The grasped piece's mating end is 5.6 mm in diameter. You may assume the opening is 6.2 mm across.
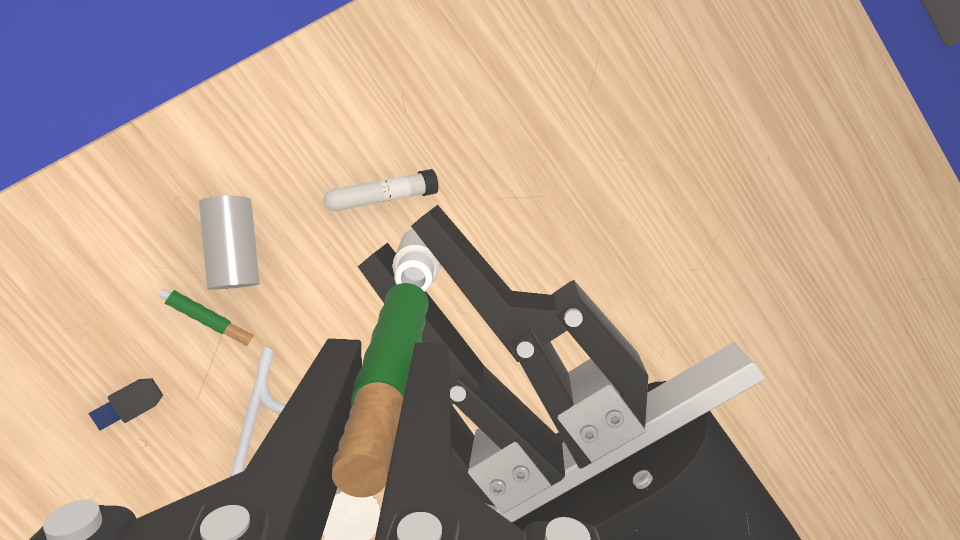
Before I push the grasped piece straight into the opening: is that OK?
Yes. It's lined up and straight, so push it straight in.
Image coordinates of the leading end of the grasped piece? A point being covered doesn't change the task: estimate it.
(409, 292)
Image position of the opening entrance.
(413, 278)
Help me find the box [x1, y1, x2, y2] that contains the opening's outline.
[400, 267, 425, 289]
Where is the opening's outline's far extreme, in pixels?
(410, 289)
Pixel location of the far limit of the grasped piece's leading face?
(407, 300)
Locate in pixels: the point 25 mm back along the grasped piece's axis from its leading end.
(394, 346)
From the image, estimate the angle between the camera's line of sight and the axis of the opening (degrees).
24
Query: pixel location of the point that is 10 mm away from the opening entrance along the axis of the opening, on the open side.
(408, 295)
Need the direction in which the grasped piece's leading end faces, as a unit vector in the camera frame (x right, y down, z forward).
[-0.01, -0.38, 0.92]
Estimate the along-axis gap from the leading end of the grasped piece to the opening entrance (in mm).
8
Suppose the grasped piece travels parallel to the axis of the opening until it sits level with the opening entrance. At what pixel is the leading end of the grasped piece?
(413, 278)
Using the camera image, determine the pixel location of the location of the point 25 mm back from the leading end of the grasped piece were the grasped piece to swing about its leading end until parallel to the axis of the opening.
(394, 346)
